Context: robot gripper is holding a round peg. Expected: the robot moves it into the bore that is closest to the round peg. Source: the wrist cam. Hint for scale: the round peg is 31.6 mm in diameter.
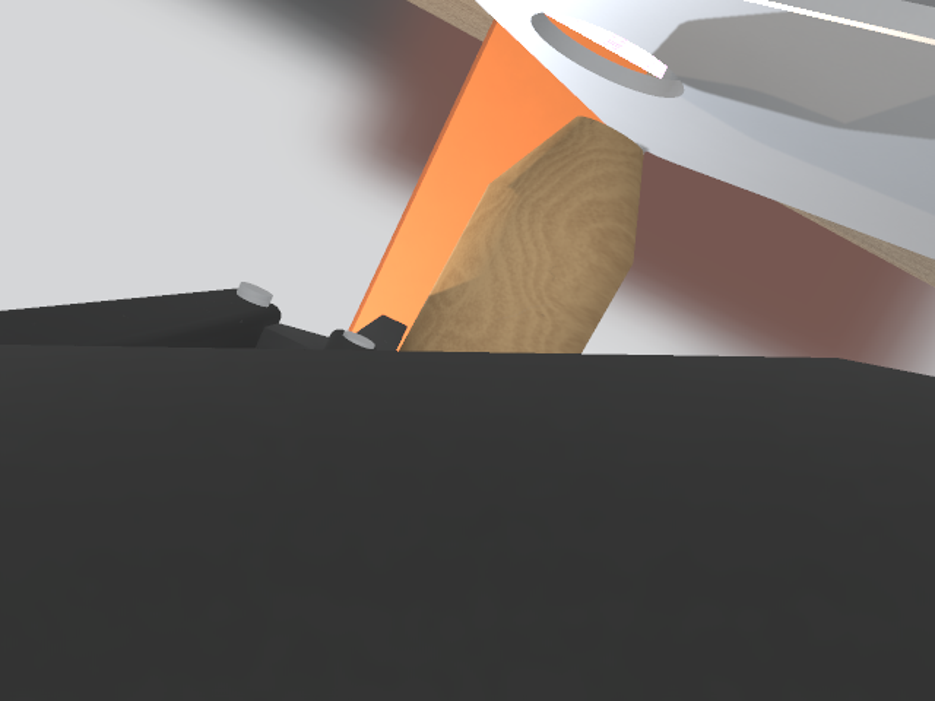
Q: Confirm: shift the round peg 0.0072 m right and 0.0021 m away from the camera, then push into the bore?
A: No. That move goes the wrong way. Tilt the round peg's rear end 3° right, pivoting on its leading end. Move the round peg 0.0072 m left and 0.0021 m away from the camera. Then push it straight in.
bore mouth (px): (606, 57)
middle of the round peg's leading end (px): (609, 135)
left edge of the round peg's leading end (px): (576, 117)
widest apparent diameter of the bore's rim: 169 px
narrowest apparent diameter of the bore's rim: 44 px
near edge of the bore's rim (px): (615, 34)
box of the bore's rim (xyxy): [531, 12, 684, 97]
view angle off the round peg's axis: 79°
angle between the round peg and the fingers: 89°
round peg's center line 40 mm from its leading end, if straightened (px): (515, 324)
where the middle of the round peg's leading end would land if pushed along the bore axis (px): (641, 71)
